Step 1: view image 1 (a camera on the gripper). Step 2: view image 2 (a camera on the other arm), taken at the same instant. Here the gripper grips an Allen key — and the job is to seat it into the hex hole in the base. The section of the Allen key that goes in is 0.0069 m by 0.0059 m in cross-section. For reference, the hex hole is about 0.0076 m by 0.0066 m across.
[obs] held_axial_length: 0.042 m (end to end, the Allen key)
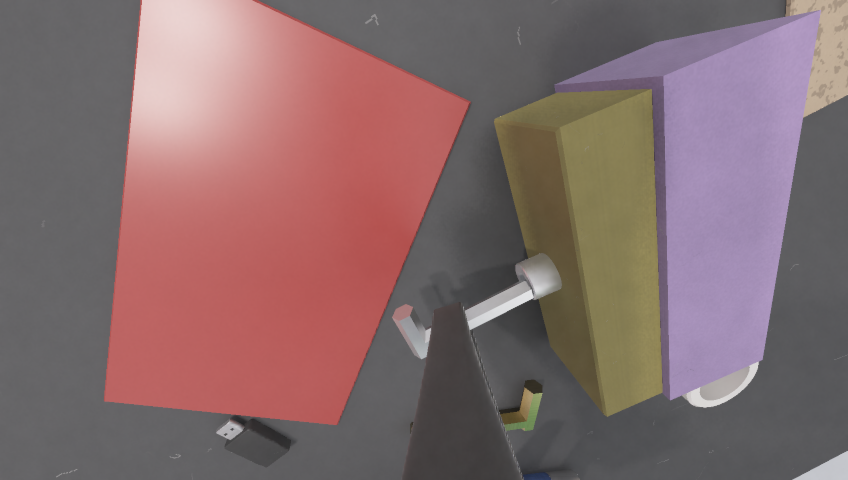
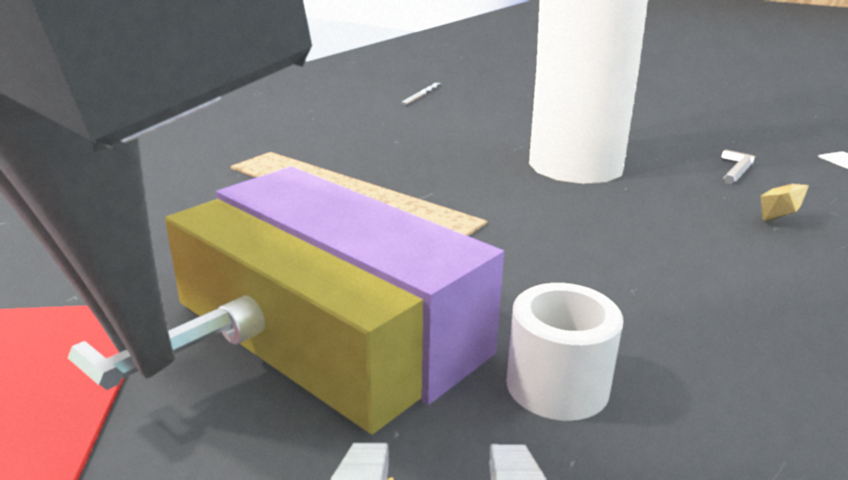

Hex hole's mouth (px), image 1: (524, 282)
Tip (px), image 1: (528, 288)
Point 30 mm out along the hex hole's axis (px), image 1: (440, 318)
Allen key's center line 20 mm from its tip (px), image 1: (472, 316)
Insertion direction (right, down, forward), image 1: [0.92, -0.39, 0.02]
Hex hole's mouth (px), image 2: (227, 326)
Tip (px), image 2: (225, 317)
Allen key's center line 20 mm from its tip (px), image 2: (167, 344)
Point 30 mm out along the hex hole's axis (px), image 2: (136, 371)
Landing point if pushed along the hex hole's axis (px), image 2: (226, 317)
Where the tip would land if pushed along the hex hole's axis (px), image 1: (529, 287)
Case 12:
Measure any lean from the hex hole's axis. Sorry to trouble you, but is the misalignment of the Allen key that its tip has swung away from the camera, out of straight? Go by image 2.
Yes
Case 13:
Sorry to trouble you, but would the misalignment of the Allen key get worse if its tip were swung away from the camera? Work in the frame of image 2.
Yes
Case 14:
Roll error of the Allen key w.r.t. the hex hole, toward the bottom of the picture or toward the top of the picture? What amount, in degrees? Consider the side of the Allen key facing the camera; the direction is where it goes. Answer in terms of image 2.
0.8 degrees down
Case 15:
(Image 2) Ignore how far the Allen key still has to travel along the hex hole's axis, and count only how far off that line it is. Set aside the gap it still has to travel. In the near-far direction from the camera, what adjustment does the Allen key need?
Move it farther from the camera.
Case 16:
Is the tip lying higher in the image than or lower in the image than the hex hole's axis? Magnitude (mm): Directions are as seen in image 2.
3 mm higher
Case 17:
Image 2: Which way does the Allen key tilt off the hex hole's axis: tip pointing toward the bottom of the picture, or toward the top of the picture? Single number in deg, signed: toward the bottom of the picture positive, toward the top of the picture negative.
1.0
